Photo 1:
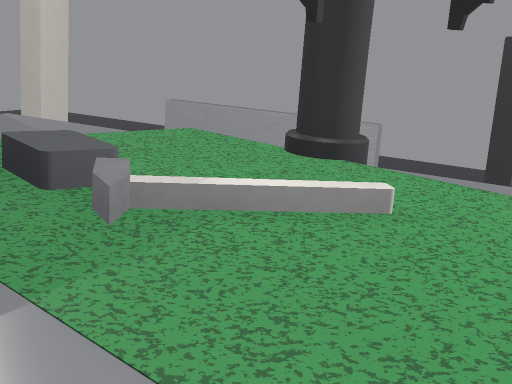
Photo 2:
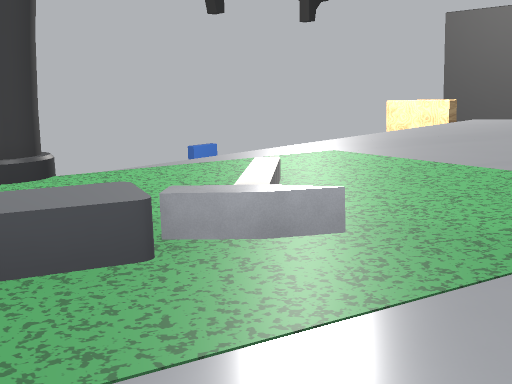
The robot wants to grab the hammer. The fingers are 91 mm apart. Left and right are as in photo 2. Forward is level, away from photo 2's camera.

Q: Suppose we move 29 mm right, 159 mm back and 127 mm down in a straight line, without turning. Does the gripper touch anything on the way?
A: Yes
